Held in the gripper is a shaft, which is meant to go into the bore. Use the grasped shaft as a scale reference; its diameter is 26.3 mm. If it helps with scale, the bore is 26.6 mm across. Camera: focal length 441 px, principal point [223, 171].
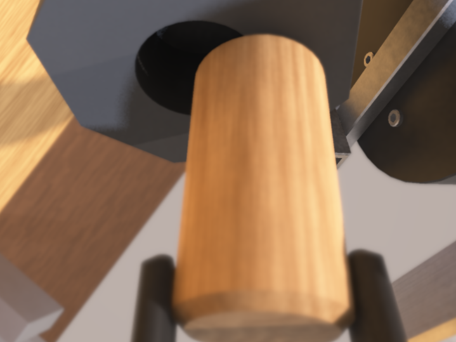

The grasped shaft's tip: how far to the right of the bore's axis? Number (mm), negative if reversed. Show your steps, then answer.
Tip at [259, 80], bore at [199, 73]
Gap along the axis ≈ 1.7 mm
Pushed straight in, it lands at [258, 74]
Its miss has a component of 59.5 px to the right
Scale that way ≈ 4.78 px/mm
Offset = 59.5 / 4.78 = 12.4 mm
Answer: 12.4
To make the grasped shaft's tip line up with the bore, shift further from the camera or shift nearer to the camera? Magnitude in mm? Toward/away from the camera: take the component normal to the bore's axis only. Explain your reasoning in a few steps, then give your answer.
Tip at [259, 80], bore at [199, 73]
Gap along the axis ≈ 1.7 mm
Pushed straight in, it lands at [258, 74]
Its miss has a component of 2.4 px further from the camera
Scale that way ≈ 3.55 px/mm
Offset = 2.4 / 3.55 = 0.7 mm
Answer: 0.7 mm nearer
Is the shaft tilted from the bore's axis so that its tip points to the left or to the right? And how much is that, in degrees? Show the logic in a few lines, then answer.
Tip at [259, 80]
50 mm back along its center line: [261, 328]
If it were straight, that would be at [278, 328]
The difference has a component of 17.4 px to the left
At about 6.96 px/mm, that's 17.4 / 6.96 = 2.5 mm
Its rear end leans asin(2.5 / 50) = 3° that way, so its tip points to the right
Answer: 3° right
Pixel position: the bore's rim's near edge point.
[193, 20]
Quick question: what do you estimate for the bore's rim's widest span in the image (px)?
128
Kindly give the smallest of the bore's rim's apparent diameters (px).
95
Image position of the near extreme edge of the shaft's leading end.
[261, 36]
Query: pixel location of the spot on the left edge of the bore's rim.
[135, 75]
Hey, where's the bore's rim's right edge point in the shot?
[262, 71]
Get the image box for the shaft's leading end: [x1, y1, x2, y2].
[205, 36, 313, 115]
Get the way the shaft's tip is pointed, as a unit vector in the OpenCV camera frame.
[0.04, -0.83, 0.56]
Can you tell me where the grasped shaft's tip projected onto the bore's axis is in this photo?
[198, 79]
